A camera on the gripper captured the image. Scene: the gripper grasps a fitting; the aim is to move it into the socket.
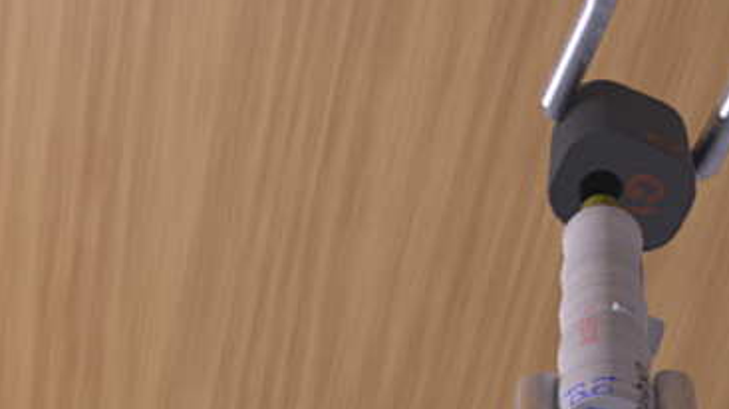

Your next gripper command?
It's lined up and straight, so push it straight in.
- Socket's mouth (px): (601, 191)
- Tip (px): (601, 213)
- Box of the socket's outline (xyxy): [577, 169, 624, 212]
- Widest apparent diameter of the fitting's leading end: 42 px
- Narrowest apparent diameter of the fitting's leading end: 38 px
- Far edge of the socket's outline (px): (601, 212)
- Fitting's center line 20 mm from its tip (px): (603, 281)
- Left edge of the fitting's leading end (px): (580, 214)
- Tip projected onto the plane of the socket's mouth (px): (601, 191)
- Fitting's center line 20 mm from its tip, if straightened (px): (603, 281)
